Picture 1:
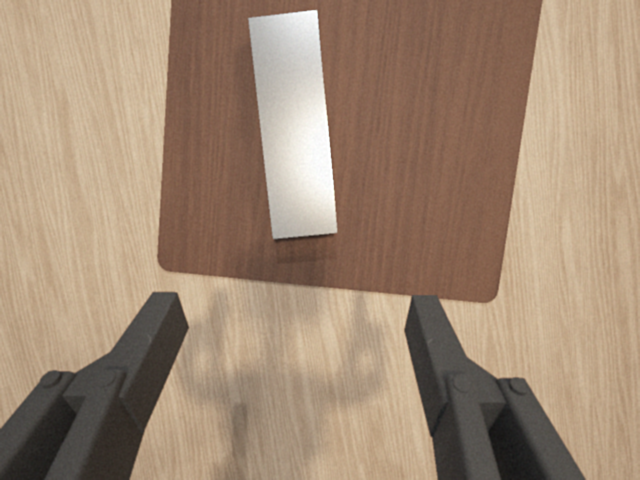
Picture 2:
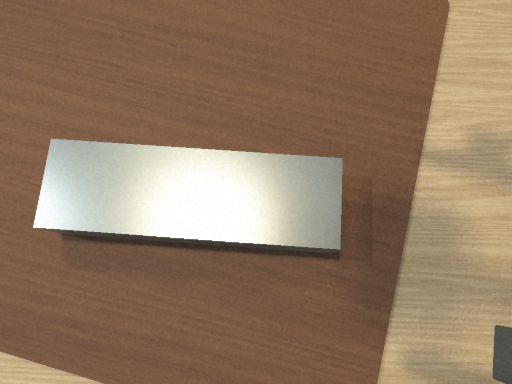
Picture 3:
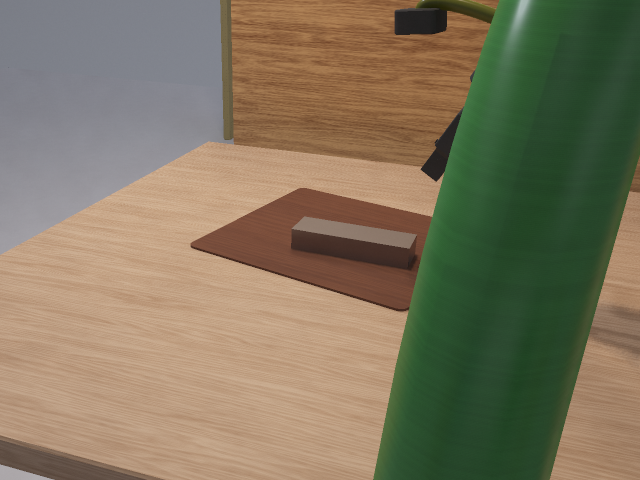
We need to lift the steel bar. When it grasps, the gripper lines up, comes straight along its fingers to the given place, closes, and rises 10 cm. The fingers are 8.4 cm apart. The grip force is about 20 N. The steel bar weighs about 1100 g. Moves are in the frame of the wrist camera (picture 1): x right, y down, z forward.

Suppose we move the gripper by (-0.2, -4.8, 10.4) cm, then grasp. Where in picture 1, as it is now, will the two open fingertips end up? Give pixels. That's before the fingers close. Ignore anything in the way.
(242, 209) and (364, 210)

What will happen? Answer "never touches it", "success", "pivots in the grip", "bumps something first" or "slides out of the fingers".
pivots in the grip
